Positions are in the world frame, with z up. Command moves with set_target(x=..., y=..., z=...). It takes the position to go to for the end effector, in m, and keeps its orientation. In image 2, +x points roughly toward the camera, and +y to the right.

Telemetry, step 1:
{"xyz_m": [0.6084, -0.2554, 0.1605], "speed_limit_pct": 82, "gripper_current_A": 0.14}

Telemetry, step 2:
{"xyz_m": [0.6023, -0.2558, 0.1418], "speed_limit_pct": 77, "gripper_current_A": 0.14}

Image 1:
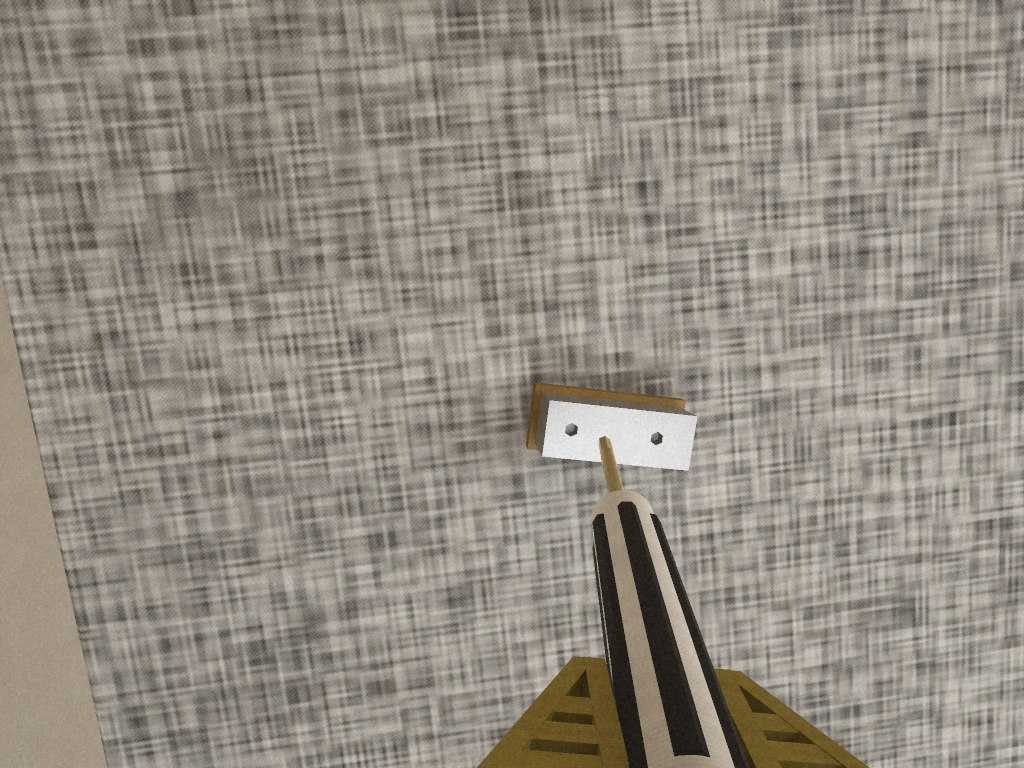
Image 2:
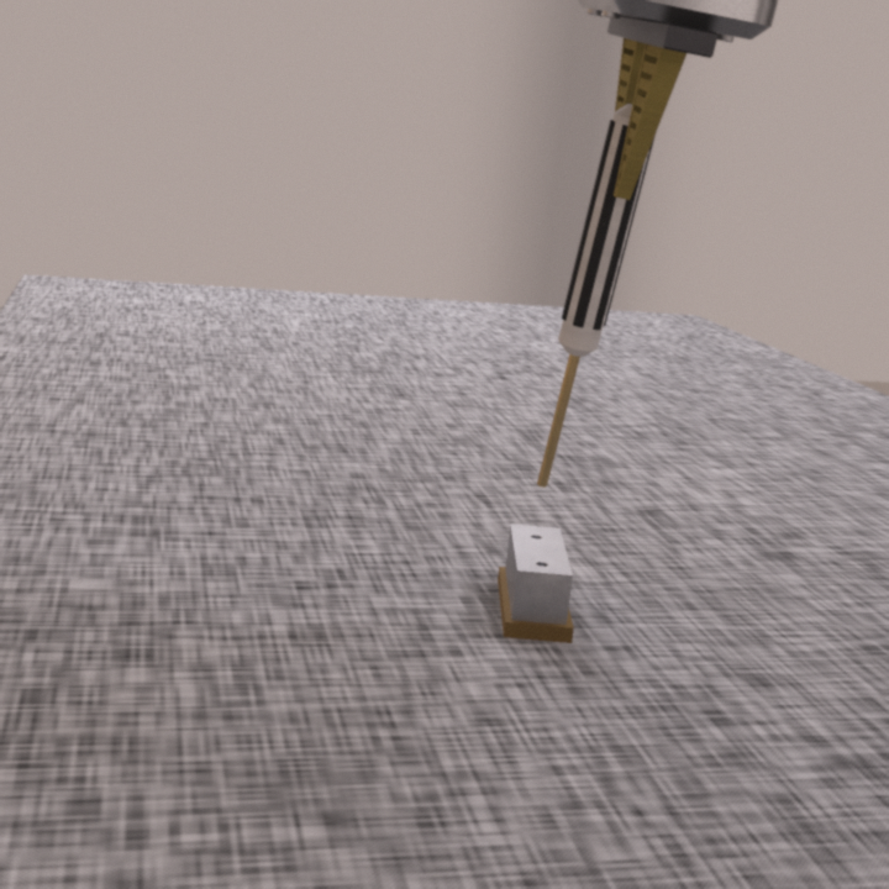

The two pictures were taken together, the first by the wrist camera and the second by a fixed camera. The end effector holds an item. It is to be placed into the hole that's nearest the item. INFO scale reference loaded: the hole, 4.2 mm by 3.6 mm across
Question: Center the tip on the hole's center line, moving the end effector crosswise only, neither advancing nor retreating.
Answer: set_target(x=0.6062, y=-0.2532, z=0.1418)
